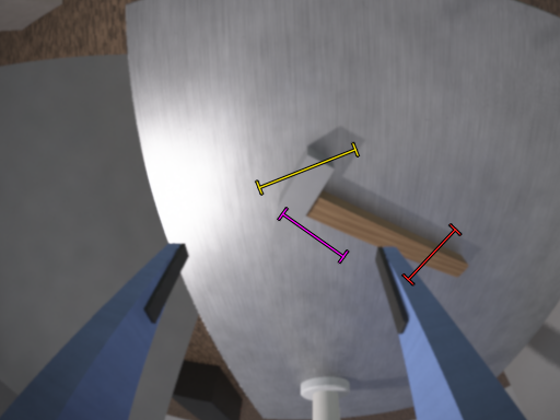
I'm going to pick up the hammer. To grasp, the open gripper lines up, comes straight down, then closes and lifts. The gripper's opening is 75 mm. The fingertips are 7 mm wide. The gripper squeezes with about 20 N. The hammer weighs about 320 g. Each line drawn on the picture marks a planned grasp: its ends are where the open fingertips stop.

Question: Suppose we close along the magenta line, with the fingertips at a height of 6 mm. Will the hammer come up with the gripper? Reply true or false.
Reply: false
